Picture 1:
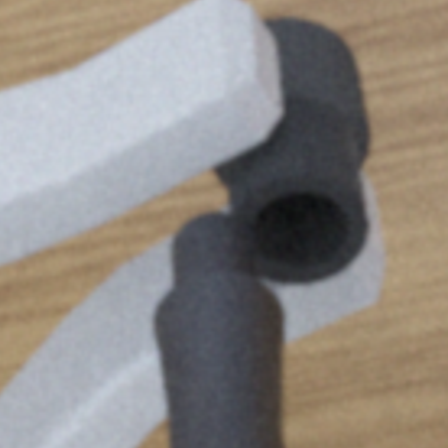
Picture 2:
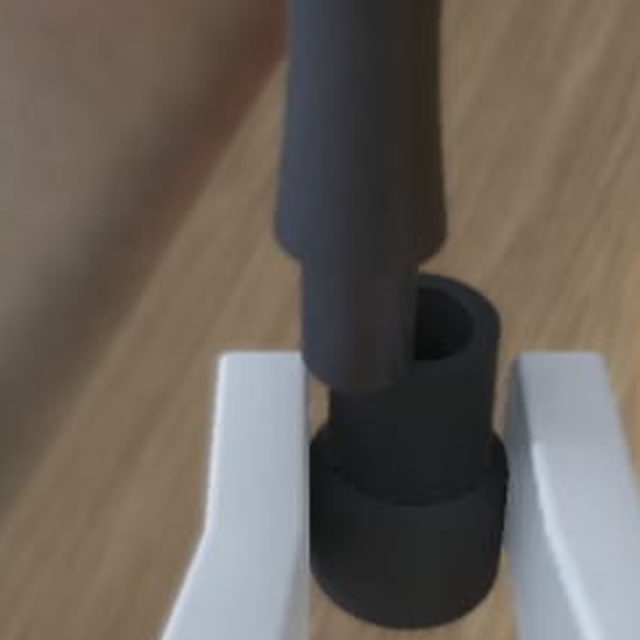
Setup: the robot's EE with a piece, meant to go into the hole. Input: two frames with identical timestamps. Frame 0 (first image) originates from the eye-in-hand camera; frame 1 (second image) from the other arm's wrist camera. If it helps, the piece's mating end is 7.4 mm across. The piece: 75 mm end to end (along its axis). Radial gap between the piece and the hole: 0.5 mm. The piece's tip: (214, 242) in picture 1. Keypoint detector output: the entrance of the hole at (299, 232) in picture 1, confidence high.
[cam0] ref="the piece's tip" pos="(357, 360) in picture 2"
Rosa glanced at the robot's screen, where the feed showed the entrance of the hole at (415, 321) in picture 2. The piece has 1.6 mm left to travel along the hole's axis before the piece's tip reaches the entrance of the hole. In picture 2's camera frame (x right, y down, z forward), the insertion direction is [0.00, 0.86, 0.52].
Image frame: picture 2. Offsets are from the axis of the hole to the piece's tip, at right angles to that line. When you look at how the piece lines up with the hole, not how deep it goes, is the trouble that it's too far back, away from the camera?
No
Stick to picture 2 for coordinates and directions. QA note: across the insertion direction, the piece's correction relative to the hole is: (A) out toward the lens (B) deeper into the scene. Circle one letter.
B
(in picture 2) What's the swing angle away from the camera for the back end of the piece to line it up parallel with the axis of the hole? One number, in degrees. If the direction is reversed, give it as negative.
0
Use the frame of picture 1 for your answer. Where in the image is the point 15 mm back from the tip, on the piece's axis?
(221, 360)
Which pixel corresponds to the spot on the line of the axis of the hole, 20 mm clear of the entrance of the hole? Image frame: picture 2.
(427, 64)
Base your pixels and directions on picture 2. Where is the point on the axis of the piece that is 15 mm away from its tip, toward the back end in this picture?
(361, 163)
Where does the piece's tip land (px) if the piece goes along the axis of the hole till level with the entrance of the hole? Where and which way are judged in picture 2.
(356, 379)
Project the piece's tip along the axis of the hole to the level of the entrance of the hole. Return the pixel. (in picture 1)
(213, 230)
